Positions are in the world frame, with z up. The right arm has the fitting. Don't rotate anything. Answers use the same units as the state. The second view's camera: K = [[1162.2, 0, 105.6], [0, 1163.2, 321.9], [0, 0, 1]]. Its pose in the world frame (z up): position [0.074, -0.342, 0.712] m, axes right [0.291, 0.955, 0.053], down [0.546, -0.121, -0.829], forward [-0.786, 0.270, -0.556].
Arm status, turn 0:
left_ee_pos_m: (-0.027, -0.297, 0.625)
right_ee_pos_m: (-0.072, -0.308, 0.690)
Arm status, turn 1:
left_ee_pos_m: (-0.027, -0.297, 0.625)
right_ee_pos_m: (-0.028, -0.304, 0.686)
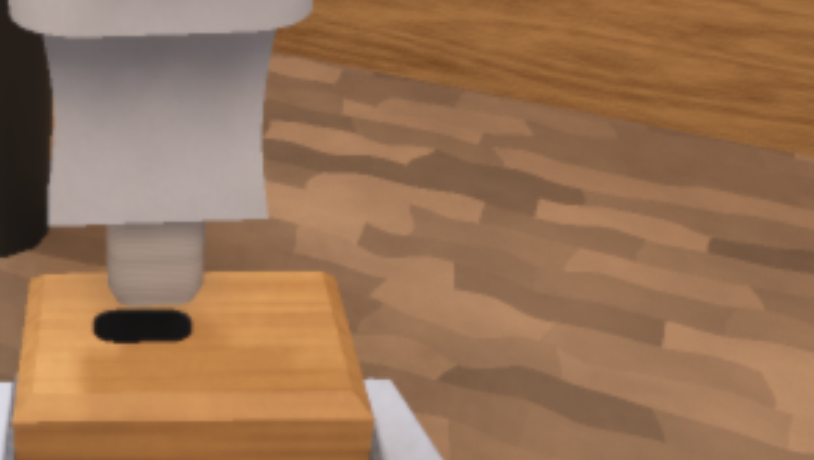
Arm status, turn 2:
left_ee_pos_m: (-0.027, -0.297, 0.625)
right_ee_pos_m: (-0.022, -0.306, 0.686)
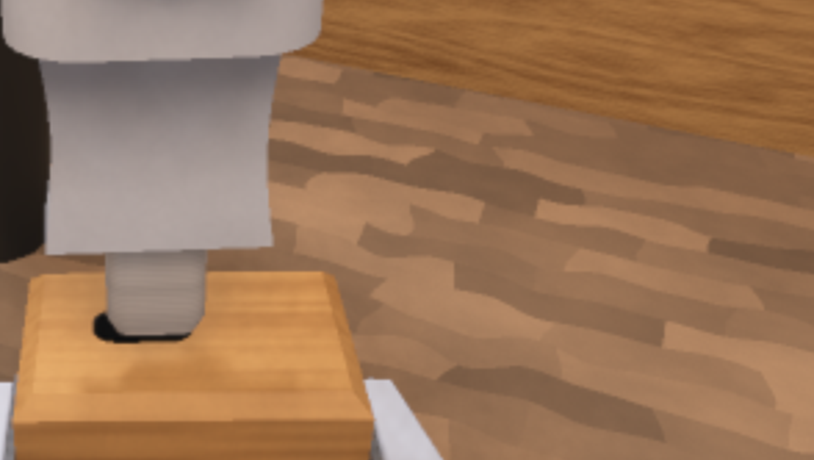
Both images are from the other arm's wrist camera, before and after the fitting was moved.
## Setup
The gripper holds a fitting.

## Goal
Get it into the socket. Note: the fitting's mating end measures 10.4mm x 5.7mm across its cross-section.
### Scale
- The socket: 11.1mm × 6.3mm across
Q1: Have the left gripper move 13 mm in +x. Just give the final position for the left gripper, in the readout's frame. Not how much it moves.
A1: (-0.014, -0.297, 0.625)
